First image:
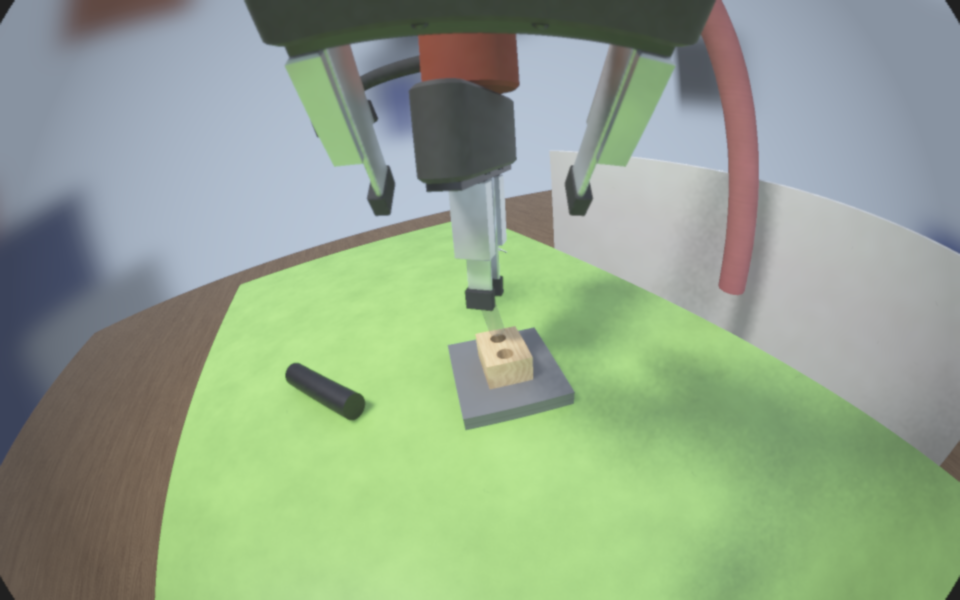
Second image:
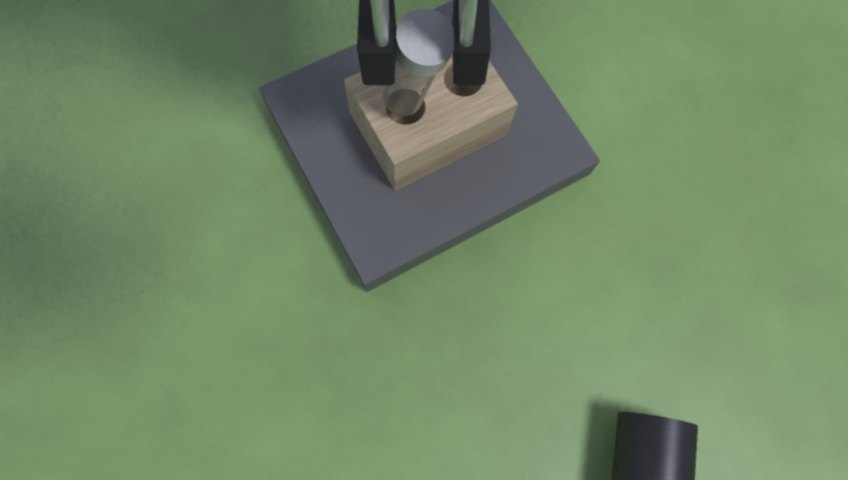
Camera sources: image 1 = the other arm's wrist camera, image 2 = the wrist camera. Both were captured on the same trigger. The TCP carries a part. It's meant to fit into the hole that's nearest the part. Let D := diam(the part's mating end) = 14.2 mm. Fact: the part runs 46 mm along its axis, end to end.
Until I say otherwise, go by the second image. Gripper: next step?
Swing the part's top 8° left and 9° farther from the camera, pivoting on its tip. Shift the part 1.2 mm right. Then slide it straight in.
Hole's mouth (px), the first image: (498, 338)
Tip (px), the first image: (497, 331)
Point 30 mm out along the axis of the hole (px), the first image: (495, 309)
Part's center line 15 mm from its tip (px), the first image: (492, 318)
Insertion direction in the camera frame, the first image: [0.11, 0.88, 0.47]
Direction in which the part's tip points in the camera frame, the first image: [0.30, 0.80, 0.53]
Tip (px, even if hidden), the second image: (402, 97)
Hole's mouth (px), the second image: (405, 106)
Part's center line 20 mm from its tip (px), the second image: (411, 74)
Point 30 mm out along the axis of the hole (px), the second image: (406, 59)
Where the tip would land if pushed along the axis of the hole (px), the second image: (402, 107)
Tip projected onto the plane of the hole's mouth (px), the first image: (498, 337)
